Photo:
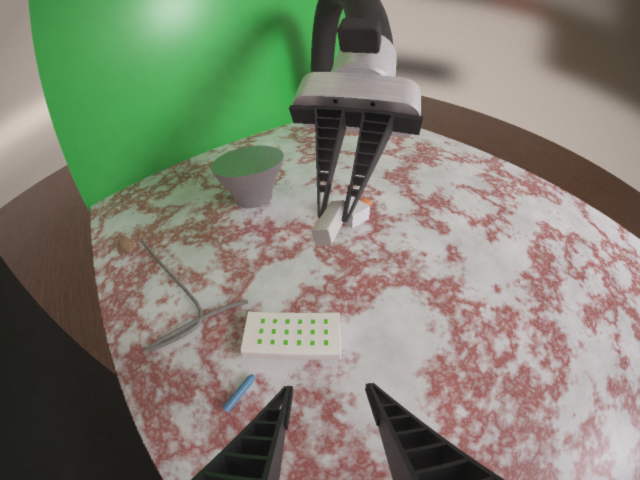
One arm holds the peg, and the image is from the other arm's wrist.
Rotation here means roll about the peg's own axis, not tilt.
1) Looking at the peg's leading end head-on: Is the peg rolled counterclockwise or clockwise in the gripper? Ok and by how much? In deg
counterclockwise, 14.9°
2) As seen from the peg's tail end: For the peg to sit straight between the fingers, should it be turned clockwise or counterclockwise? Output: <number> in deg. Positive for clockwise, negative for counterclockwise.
-14.9
